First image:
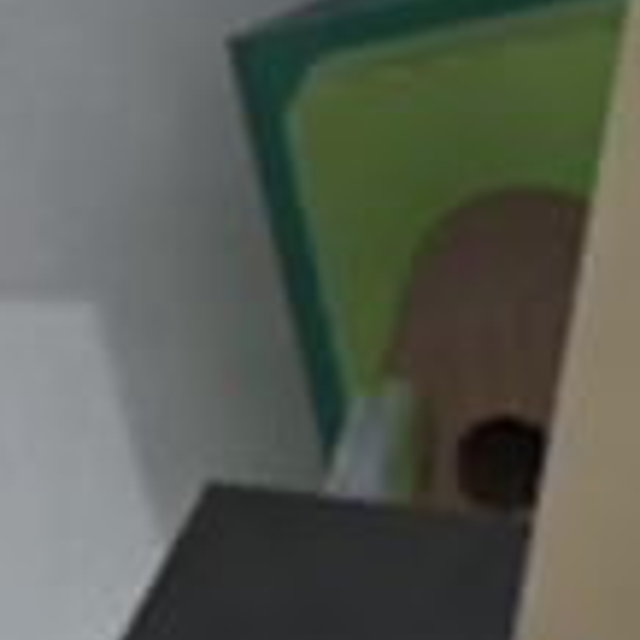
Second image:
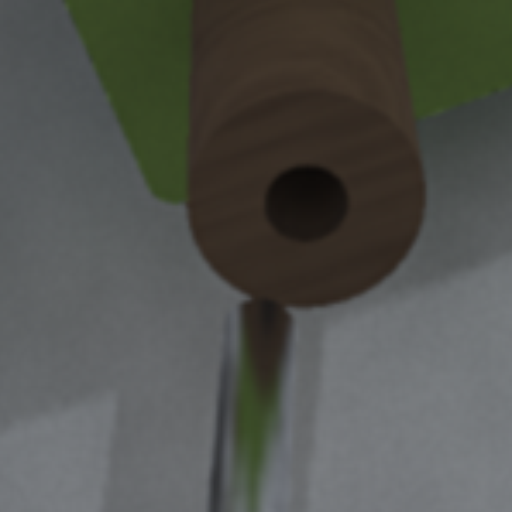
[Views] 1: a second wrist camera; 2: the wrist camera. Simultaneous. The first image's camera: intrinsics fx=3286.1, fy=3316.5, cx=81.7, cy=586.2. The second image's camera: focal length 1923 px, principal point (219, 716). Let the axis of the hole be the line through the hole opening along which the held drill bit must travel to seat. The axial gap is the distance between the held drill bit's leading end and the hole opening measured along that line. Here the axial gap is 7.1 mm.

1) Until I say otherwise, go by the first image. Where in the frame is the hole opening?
(504, 465)

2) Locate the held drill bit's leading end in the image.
(394, 423)

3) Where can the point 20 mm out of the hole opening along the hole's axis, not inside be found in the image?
(491, 562)

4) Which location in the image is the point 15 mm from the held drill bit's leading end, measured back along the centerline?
(379, 483)

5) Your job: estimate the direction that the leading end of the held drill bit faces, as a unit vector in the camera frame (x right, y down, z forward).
[0.15, -0.29, 0.94]

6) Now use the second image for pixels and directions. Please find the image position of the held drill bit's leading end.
(260, 326)

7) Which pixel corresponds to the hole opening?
(306, 203)

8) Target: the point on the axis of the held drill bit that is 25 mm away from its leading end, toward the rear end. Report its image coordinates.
(248, 500)

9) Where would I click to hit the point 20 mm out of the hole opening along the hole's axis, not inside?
(314, 327)

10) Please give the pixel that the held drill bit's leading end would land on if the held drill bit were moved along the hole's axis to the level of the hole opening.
(258, 284)

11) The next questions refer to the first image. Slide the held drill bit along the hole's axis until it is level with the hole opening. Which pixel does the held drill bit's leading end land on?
(402, 392)

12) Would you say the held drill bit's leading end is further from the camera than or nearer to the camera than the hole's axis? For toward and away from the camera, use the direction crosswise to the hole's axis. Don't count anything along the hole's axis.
Nearer

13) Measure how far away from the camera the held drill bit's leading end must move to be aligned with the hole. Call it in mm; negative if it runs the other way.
4

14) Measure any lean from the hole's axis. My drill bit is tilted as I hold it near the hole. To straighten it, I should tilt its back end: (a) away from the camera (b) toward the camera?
a

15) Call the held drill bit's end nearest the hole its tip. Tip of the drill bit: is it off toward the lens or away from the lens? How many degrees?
Away from the lens, 3°
